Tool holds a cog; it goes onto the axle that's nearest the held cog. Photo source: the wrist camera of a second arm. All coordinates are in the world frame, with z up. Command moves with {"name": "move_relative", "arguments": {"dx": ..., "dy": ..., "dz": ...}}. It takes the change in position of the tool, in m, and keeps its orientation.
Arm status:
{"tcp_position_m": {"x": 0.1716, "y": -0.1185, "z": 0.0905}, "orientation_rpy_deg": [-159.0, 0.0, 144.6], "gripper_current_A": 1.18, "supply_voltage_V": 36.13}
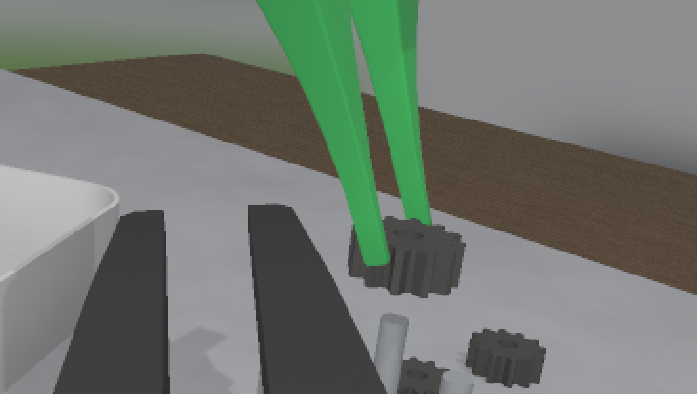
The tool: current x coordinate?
0.1716
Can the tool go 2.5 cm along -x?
{"name": "move_relative", "arguments": {"dx": -0.0250, "dy": 0.0000, "dz": 0.0000}}
